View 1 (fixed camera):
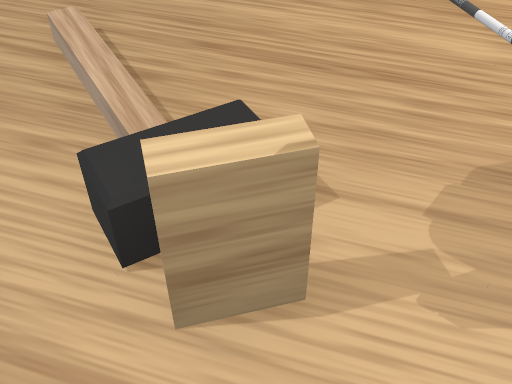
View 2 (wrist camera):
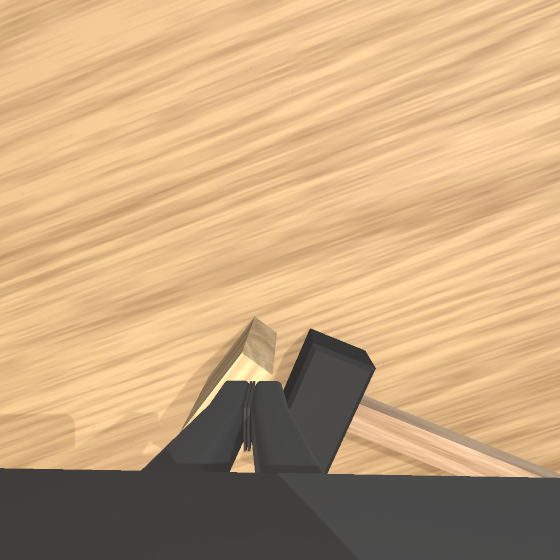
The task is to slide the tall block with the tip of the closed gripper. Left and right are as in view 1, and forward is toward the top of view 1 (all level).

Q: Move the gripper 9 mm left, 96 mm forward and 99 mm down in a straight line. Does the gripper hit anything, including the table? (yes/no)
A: no
